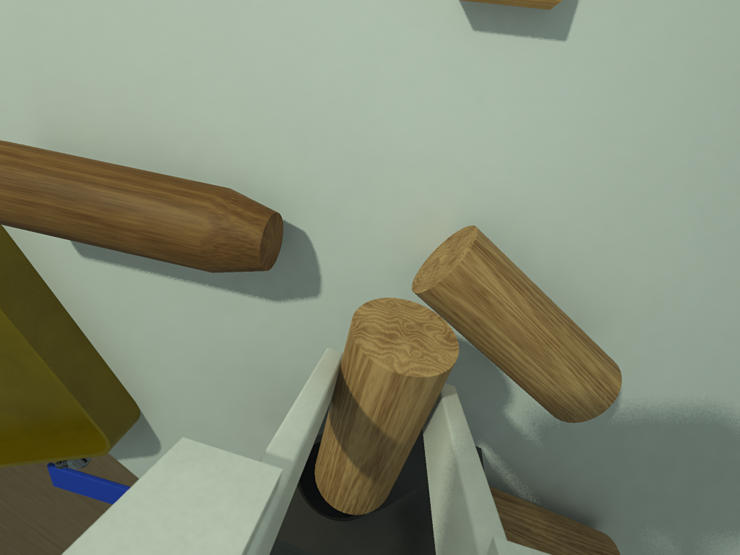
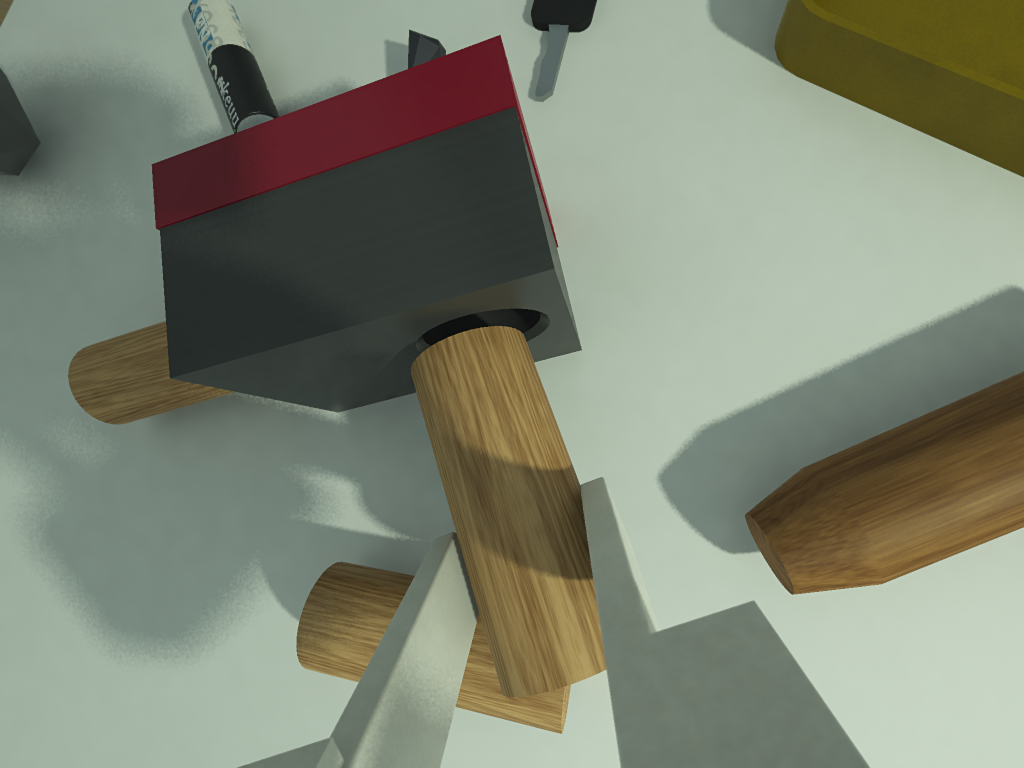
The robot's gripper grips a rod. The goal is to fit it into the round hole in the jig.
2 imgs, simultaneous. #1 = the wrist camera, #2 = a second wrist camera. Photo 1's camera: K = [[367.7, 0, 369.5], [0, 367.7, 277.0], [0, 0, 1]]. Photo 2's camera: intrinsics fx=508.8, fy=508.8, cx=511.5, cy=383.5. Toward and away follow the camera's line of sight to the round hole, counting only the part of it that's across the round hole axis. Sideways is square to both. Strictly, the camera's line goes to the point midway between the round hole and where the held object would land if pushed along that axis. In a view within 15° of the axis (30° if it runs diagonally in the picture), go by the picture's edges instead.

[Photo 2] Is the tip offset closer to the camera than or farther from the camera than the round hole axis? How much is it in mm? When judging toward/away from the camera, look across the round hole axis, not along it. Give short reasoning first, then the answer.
Photo 2: tip at [469, 357], round hole at [483, 335]
Photo 1: tip at [354, 471], round hole at [338, 472]
Let g be the gap along the axis, d the offset away from photo 2's camera, and s the offset to the right in photo 2
s ≈ -4.8 mm
In photo 2 it looks 4.6 mm out along the axis: 0.95 g + 0.31 d + 0.01 s = 4.6
In photo 1 it looks 3.5 mm out along the axis: 0.58 g + 0.82 d - 0.02 s = 3.5
Solving: g = 4.6 mm, d = 0.9 mm
So: 0.9 mm farther

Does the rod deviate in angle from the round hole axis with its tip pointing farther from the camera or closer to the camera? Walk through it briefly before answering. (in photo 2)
If it were straight, the rod would be seen about 74° from end-on
It's seen about 67° from end-on
Its tail end leans 74 - 67 = 7° closer to the camera, so its tip points farther from the camera
So: Farther

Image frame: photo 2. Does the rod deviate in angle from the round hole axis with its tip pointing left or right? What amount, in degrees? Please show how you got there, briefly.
Tip at [469, 357]
50 mm back along its center line: [533, 553]
If it were straight, that would be at [508, 559]
The difference has a component of 25.7 px right
At about 4.38 px/mm, that's 25.7 / 4.38 = 5.9 mm
Its tail end leans asin(5.9 / 50) = 7° that way, so its tip points left
So: 7 degrees left
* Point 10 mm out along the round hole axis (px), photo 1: [347, 458]
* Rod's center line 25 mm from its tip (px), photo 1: [368, 434]
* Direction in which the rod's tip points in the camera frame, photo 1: [-0.21, 0.81, 0.55]
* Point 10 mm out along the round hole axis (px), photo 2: [491, 373]
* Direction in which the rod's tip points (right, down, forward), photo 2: [-0.32, -0.89, 0.32]
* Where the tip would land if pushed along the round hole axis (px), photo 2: [465, 340]
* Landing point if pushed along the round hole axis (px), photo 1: [350, 478]

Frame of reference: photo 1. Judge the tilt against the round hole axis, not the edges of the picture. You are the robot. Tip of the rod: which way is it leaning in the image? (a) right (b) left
a

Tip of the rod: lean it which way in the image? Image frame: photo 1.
Left
